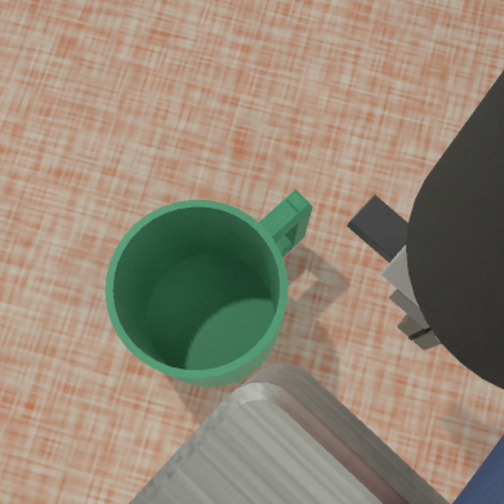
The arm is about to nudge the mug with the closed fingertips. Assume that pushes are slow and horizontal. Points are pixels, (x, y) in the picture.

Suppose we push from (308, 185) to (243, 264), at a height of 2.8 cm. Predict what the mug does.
It slides along with almost no turn.

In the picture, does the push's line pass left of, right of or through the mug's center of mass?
Through it

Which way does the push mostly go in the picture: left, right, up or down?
down
